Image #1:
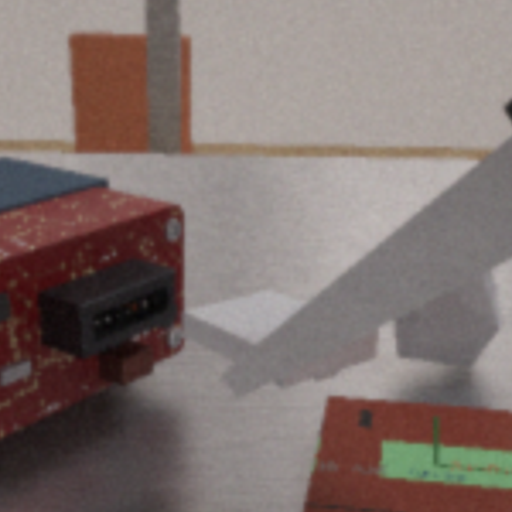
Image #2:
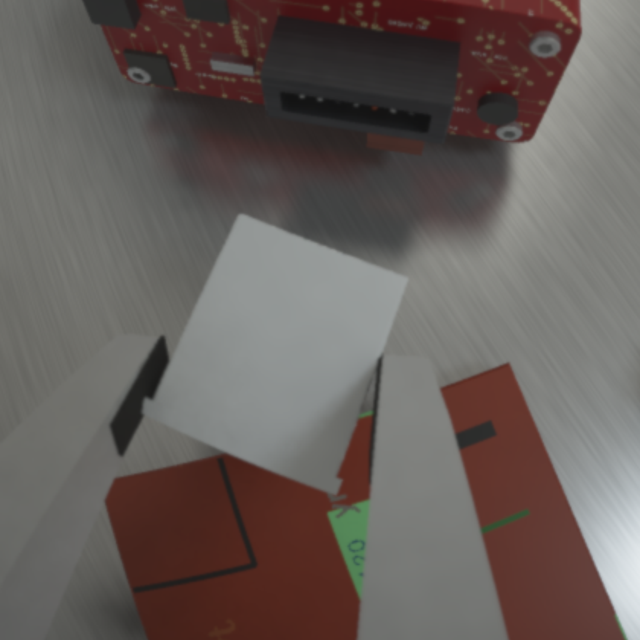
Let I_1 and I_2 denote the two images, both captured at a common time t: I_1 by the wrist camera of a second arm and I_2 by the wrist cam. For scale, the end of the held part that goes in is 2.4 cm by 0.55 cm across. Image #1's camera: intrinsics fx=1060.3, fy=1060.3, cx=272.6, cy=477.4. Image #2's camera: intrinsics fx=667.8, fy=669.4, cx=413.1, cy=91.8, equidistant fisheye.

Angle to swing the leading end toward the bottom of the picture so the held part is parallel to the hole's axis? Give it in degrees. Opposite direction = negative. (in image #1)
6
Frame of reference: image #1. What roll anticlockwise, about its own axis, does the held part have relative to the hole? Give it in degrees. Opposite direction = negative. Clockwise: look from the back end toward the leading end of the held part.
-2
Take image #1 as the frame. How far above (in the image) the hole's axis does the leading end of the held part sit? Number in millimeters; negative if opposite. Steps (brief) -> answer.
Leading end at (227, 312), hole at (132, 312)
Gap along the axis ≈ 26.1 mm
Pushed straight in, it lands at (130, 285)
Its miss has a component of 26.1 px toward the top of the picture
Scale that way ≈ 4.66 px/mm
Offset = 26.1 / 4.66 = 5.6 mm
So: 5.6
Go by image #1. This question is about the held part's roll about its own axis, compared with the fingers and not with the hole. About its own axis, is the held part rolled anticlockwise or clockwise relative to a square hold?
Clockwise
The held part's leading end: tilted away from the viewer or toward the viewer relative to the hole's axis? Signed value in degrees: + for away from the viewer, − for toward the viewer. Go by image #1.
10
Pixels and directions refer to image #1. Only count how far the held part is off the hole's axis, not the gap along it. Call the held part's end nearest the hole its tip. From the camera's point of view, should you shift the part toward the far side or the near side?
The far side
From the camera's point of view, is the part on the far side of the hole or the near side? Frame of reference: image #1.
The near side
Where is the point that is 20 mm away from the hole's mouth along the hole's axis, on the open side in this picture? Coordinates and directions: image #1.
(204, 334)
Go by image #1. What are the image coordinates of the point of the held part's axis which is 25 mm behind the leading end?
(316, 350)
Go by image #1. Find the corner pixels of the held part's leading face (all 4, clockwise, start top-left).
(182, 310), (271, 289), (269, 314), (181, 337)
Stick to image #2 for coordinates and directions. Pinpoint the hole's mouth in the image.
(354, 112)
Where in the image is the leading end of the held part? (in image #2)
(322, 251)
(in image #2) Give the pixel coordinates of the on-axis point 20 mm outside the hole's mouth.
(332, 227)
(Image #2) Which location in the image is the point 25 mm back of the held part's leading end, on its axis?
(250, 424)
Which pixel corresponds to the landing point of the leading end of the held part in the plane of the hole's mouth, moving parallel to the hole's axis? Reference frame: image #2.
(354, 90)
